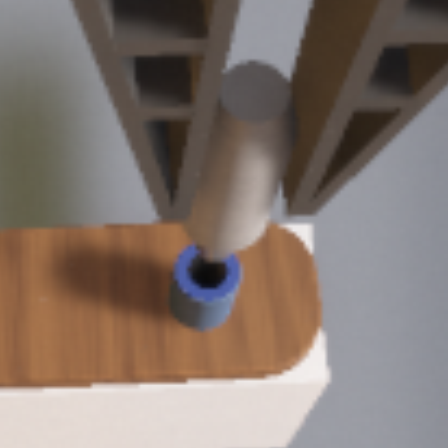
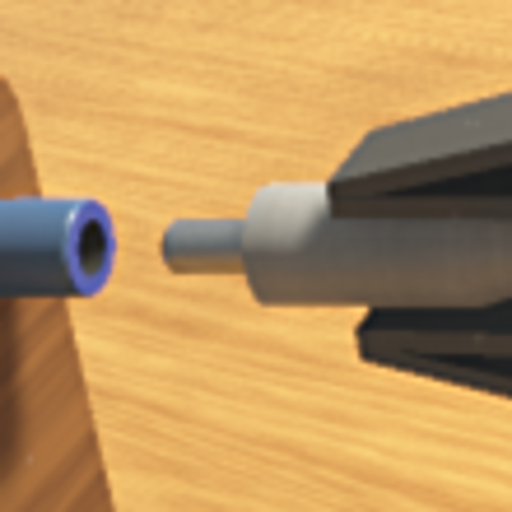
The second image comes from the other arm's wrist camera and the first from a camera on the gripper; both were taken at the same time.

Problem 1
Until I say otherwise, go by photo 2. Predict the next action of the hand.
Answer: It's lined up and straight, so push it straight in.
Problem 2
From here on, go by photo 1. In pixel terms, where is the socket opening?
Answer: (207, 270)
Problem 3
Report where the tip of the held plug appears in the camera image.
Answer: (214, 246)
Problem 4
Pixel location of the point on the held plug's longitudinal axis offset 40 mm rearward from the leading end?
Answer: (254, 92)
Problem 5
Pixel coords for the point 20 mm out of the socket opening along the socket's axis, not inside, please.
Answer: (223, 210)
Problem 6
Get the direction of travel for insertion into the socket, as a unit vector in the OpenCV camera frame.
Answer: [0.01, 0.31, 0.95]
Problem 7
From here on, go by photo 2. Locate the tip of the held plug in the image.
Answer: (169, 246)
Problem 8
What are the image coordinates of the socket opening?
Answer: (91, 247)
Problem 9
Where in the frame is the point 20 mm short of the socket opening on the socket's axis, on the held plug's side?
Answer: (270, 245)
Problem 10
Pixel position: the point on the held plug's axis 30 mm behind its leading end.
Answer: (448, 244)
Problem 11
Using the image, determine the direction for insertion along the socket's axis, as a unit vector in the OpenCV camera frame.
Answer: [-0.94, 0.08, 0.33]
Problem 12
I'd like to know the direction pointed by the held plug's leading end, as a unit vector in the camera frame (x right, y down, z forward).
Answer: [-0.94, 0.08, 0.33]
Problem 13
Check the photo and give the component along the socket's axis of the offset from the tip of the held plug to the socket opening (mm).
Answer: 8.9 mm
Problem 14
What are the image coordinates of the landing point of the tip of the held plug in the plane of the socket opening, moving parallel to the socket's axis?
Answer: (91, 247)
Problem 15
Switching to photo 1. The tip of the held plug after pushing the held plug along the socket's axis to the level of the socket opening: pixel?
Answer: (207, 270)
